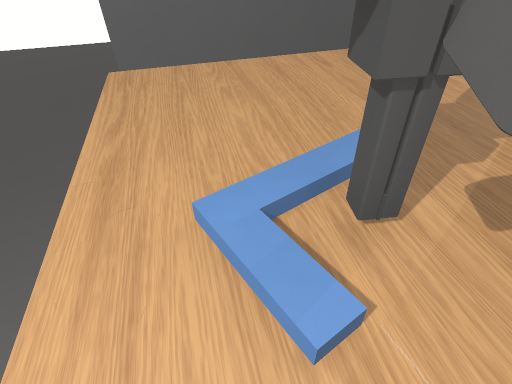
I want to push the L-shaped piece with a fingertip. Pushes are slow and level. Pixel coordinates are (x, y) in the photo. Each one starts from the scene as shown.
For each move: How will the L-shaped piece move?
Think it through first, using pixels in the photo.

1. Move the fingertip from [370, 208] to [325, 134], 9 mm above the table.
Center of mass: [300, 199]
Looking along the push, its line passes 40 mm right of the center of mass.
Pushing on the right turns it counterclockwise.
Answer: It slides, and turns counterclockwise by about 30° (seen from above).

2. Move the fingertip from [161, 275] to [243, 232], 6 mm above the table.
Center of mass: [300, 199]
Looking along the push, its line passes 1 mm right of the center of mass.
That leaves almost no lever to turn it.
Answer: It slides along with almost no turn.

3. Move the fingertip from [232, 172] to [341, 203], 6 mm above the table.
Center of mass: [300, 199]
Looking along the push, its line passes 9 mm left of the center of mass.
Pushing on the left turns it clockwise.
Answer: It slides, and turns clockwise by about 25° (seen from above).

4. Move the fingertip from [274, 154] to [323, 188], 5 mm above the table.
Center of mass: [300, 199]
Looking along the push, its line passes 22 mm left of the center of mass.
Pushing on the left turns it clockwise.
Answer: It slides, and turns clockwise by about 25° (seen from above).

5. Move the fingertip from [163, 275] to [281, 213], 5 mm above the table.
Center of mass: [300, 199]
The line of the push goes through the center of mass.
That leaves almost no lever to turn it.
Answer: It slides along with almost no turn.
